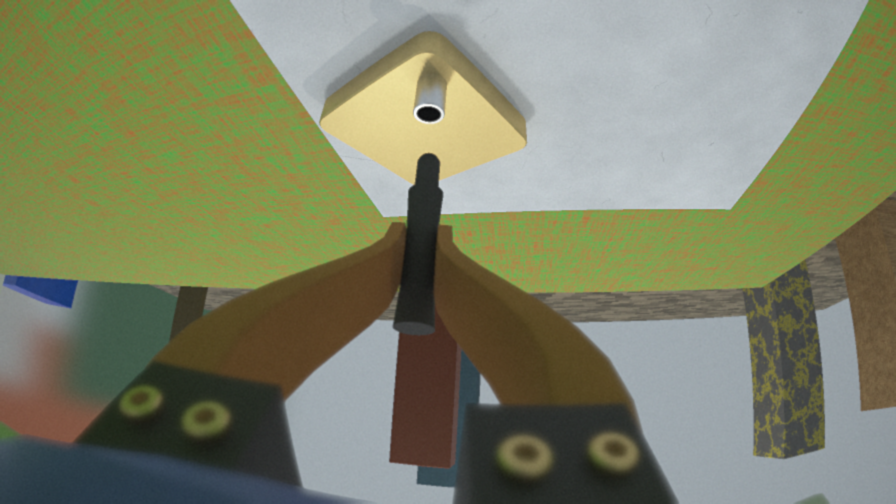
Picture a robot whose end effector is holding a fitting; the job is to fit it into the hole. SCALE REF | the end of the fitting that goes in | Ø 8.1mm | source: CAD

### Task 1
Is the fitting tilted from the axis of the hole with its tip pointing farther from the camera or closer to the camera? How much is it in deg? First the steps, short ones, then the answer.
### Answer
Tip at (429, 158)
50 mm back along its center line: (416, 291)
If it were straight, that would be at (417, 298)
The difference has a component of 5.4 px closer to the camera
At about 0.92 px/mm, that's 5.4 / 0.92 = 5.9 mm
Its tail end leans asin(5.9 / 50) = 7° that way, so its tip points farther from the camera
=> Farther, 7°
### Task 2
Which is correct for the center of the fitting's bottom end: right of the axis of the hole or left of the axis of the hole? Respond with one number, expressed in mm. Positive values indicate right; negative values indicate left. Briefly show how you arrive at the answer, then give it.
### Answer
Tip at (429, 158), hole at (428, 114)
Gap along the axis ≈ 20.4 mm
Pushed straight in, it lands at (433, 115)
Its miss has a component of 4.6 px right
Scale that way ≈ 2.67 px/mm
Offset = 4.6 / 2.67 = 1.7 mm
=> +1.7
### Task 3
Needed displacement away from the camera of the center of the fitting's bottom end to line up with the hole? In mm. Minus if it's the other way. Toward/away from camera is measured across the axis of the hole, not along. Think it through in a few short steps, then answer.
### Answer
Tip at (429, 158), hole at (428, 114)
Gap along the axis ≈ 20.4 mm
Pushed straight in, it lands at (433, 115)
Its miss has a component of 0.5 px farther from the camera
Scale that way ≈ 1.72 px/mm
Offset = 0.5 / 1.72 = 0.3 mm
=> -0.3
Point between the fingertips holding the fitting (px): (421, 246)
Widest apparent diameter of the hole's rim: 23 px
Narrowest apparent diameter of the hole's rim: 15 px
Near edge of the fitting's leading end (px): (429, 152)
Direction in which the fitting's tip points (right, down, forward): [0.05, -0.88, 0.47]
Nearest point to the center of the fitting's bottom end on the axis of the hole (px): (424, 157)
